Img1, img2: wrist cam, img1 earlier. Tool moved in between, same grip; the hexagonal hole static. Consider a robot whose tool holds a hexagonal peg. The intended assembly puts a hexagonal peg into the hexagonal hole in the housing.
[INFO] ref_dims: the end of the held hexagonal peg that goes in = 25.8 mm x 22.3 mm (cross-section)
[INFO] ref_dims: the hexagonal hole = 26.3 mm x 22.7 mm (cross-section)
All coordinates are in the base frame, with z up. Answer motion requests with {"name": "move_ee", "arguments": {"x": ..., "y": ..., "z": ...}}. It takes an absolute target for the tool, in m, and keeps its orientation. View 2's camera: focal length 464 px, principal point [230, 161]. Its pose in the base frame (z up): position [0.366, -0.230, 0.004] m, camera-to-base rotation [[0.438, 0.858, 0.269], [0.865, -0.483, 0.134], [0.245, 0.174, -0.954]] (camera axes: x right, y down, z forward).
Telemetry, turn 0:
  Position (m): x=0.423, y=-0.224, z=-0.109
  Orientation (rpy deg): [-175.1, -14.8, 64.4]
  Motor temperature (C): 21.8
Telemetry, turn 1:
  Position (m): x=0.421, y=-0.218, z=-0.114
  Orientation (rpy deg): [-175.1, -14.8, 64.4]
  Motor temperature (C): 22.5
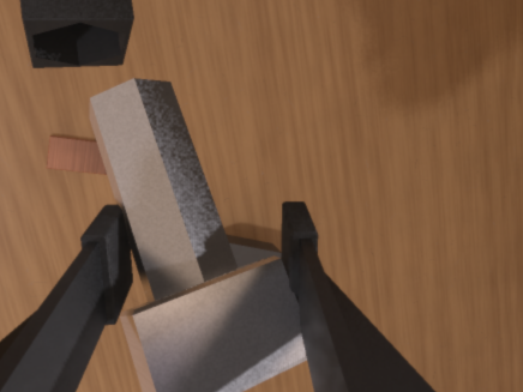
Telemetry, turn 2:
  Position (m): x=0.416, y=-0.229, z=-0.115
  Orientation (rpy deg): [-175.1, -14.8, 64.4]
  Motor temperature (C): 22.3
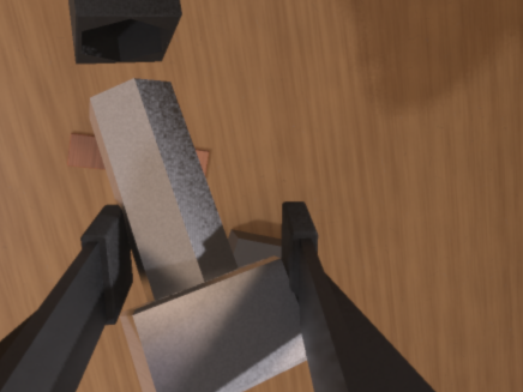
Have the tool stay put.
{"name": "move_ee", "arguments": {"x": 0.416, "y": -0.229, "z": -0.115}}
